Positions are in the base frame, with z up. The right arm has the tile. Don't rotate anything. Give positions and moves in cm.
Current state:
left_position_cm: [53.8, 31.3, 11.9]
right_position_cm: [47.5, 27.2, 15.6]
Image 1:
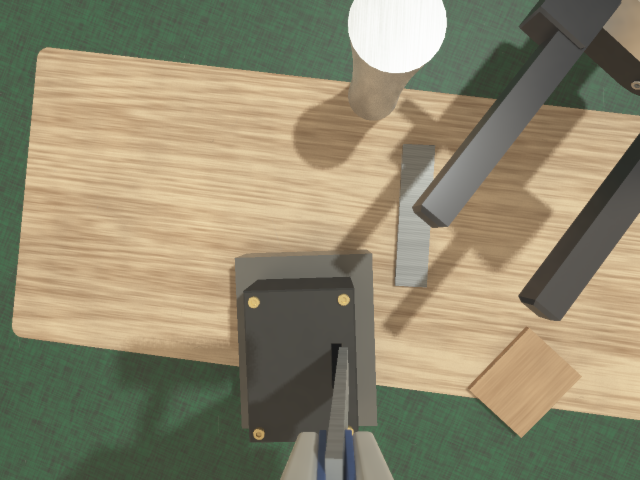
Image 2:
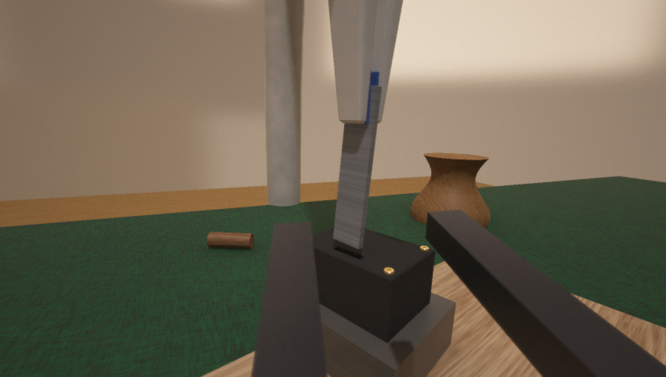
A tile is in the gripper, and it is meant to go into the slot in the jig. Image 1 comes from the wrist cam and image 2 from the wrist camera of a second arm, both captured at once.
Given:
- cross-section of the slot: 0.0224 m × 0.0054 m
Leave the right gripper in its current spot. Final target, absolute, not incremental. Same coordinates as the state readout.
[47.5, 27.2, 15.6]
